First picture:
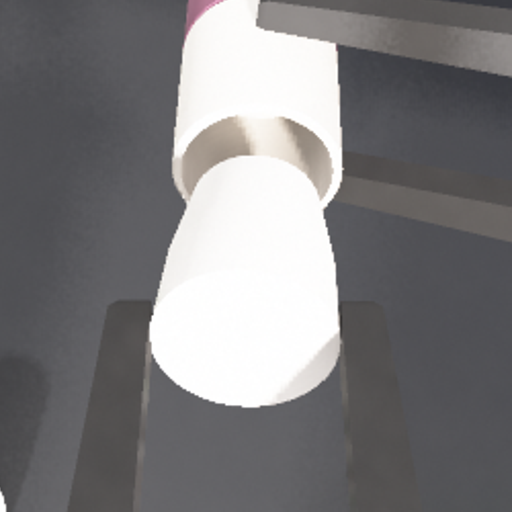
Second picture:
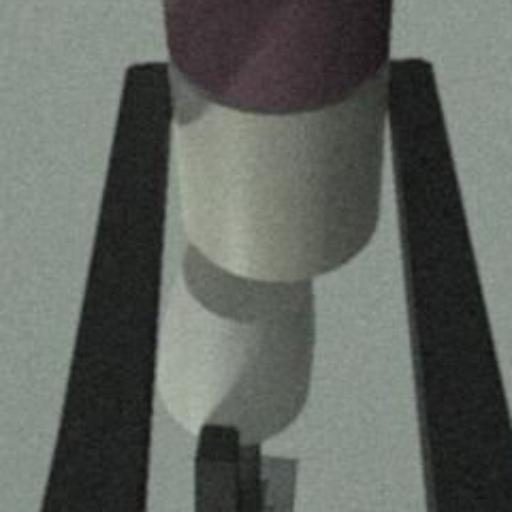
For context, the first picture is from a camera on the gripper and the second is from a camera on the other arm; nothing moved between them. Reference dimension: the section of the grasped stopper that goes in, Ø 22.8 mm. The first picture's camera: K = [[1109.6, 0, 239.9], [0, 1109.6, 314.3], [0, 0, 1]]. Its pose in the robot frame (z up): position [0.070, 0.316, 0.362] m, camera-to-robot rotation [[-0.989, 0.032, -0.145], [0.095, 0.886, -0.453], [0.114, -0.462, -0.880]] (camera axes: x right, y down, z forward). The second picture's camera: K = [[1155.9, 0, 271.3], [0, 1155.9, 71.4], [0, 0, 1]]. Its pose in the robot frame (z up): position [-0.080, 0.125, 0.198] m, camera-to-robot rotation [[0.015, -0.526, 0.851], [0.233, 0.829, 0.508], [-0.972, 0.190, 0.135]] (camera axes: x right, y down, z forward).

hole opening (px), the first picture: (257, 172)
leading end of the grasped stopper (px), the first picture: (255, 208)
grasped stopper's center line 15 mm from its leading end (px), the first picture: (250, 277)
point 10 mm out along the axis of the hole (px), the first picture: (255, 218)
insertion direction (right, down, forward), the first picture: [0.03, -0.76, 0.65]
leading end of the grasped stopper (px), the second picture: (247, 267)
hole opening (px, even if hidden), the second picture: (281, 206)
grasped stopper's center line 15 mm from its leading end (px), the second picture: (240, 329)
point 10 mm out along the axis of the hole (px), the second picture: (282, 256)
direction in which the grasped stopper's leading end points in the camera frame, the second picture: [0.09, -0.73, -0.68]
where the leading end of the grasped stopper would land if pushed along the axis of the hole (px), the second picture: (244, 204)
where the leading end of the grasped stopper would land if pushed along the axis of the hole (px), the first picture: (257, 148)
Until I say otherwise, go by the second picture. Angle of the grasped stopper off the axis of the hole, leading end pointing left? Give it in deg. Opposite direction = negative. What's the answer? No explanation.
-6
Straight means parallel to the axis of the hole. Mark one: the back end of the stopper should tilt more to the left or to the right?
right
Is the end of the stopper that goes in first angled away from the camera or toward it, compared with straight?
toward
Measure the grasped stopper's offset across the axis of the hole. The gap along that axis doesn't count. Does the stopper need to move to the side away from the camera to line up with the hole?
No
